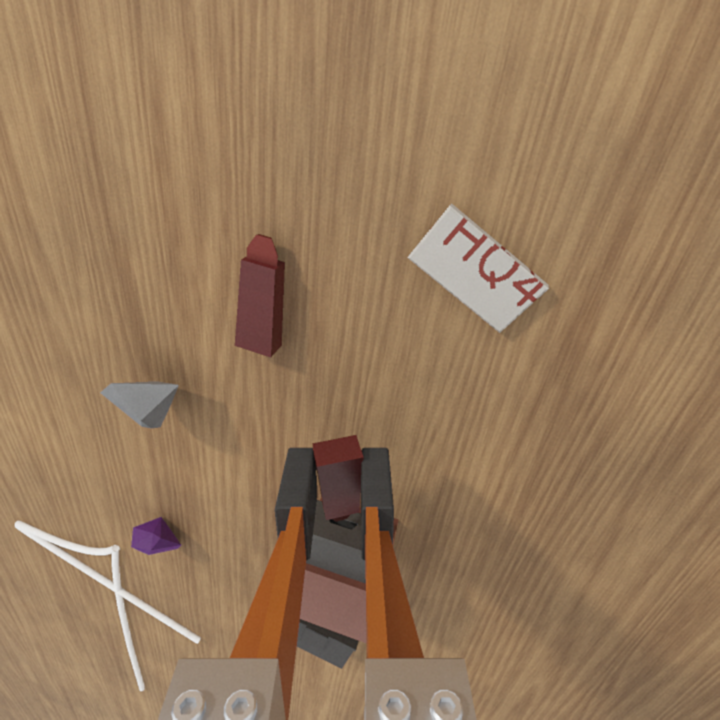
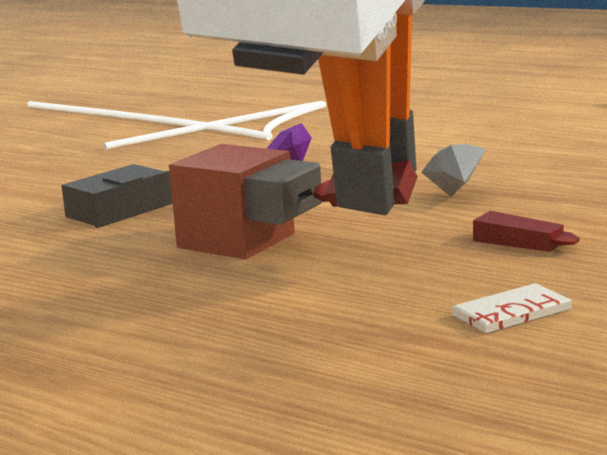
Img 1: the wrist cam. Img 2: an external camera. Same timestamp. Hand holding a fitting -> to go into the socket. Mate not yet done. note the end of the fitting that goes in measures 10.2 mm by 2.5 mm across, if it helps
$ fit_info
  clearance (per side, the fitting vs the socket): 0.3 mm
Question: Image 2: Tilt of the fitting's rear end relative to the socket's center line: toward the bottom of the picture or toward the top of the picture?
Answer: up
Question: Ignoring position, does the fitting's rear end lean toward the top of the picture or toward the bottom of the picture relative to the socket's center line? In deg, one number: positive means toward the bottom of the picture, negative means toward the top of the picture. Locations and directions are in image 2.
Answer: -11
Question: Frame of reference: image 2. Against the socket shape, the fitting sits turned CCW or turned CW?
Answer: CCW
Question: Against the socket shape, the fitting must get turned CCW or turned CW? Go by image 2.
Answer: CW
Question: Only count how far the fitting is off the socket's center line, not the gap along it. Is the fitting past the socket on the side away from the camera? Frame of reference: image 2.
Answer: No
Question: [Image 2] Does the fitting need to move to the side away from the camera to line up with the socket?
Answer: Yes
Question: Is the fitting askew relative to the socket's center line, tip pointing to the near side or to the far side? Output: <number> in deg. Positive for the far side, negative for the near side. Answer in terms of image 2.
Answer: 1
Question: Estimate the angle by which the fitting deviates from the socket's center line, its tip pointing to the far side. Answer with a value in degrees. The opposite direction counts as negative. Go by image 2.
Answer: 1
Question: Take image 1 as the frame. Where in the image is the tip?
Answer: [341, 518]
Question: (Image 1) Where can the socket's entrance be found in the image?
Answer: [342, 522]
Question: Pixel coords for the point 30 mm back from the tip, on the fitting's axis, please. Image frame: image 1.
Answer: [338, 468]
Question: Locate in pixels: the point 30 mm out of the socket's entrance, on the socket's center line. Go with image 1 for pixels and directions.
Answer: [348, 462]
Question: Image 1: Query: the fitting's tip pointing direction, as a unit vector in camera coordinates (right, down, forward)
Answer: [0.00, 0.74, 0.67]
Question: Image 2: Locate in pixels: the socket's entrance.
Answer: [304, 195]
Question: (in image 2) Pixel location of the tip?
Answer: [315, 190]
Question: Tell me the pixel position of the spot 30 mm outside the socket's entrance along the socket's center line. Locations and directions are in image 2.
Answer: [374, 204]
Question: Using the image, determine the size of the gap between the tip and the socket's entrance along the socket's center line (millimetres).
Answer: 5 mm
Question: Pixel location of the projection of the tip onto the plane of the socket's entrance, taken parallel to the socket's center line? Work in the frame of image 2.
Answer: [304, 189]
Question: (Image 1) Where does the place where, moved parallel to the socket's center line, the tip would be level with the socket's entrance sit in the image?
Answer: [340, 527]
